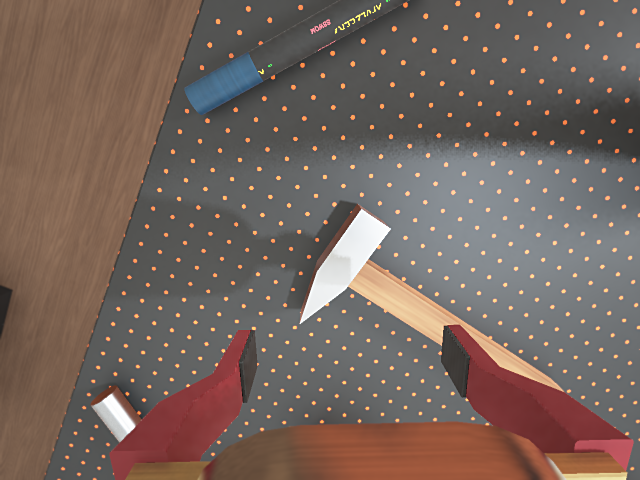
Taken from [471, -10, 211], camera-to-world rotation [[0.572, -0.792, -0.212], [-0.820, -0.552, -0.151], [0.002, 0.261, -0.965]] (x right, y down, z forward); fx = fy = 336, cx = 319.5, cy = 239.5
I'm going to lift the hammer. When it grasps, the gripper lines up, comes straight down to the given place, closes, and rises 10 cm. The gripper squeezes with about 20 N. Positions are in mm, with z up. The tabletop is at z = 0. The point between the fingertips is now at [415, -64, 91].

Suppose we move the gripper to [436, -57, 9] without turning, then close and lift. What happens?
It's held firmly, and lifts cleanly.

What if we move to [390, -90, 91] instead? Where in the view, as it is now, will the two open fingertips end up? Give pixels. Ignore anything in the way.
[275, 419] and [449, 415]

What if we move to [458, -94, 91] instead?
[380, 307] and [572, 302]

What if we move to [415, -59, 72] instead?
[253, 318] and [418, 314]

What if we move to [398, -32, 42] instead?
[205, 290] and [343, 286]

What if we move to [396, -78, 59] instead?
[270, 353] and [416, 349]

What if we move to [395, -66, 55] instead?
[251, 339] and [395, 335]

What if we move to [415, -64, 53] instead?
[269, 305] and [415, 302]
